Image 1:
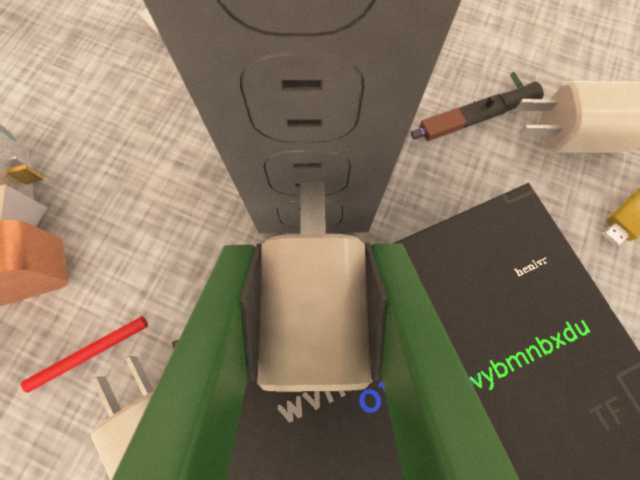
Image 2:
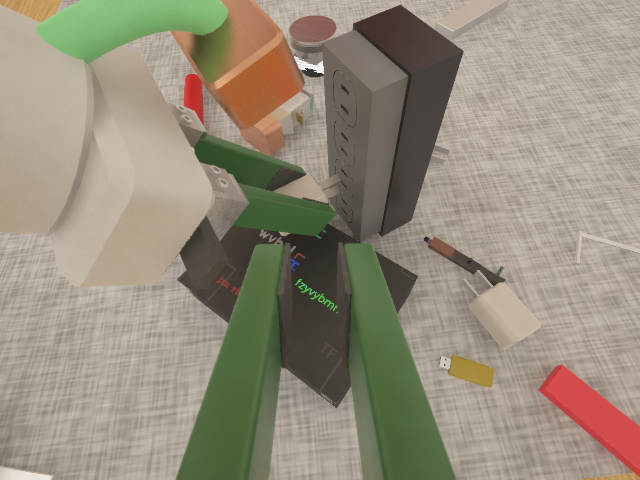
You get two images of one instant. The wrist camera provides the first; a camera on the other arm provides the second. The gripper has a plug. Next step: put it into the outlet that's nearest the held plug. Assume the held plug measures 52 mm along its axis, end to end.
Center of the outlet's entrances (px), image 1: (307, 176)
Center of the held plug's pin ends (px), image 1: (313, 191)
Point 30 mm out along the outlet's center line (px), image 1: (308, 280)
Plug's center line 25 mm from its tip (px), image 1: (313, 278)
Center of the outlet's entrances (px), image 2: (344, 179)
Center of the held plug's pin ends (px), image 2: (339, 183)
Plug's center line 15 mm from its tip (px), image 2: (320, 192)
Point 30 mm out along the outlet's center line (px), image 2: (306, 198)
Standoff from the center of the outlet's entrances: 5 mm
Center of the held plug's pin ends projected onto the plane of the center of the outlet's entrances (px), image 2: (345, 180)
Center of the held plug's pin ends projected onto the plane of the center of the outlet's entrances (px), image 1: (312, 176)
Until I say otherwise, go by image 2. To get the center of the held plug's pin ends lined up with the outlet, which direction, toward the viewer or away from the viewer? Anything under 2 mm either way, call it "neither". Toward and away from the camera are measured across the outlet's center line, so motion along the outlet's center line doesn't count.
neither
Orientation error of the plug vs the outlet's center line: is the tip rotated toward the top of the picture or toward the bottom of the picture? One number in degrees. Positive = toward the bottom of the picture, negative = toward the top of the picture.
0
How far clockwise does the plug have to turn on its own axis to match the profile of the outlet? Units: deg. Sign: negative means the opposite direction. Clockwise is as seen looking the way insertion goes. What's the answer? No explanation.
0
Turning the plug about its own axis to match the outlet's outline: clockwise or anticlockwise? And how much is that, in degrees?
0 deg
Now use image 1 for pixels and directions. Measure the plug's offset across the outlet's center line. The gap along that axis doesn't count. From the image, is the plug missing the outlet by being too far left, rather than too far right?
No
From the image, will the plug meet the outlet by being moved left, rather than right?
Yes
